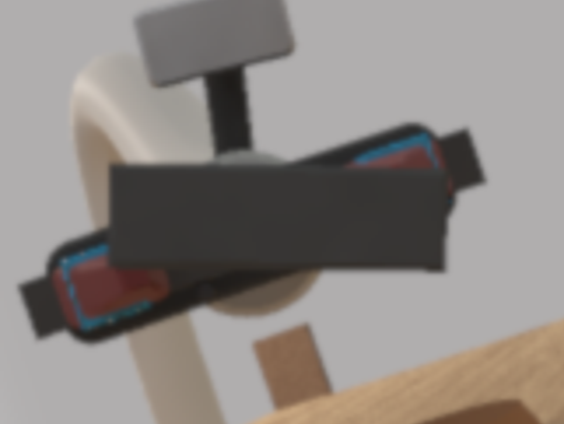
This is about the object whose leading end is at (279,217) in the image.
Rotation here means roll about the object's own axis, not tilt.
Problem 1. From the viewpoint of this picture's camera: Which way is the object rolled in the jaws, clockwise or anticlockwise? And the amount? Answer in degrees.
clockwise, 20°

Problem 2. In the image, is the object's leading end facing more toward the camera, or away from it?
toward

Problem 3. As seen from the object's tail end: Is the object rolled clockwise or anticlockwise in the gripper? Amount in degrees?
anticlockwise, 20°

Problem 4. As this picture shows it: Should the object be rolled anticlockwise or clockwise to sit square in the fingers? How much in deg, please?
anticlockwise, 20°
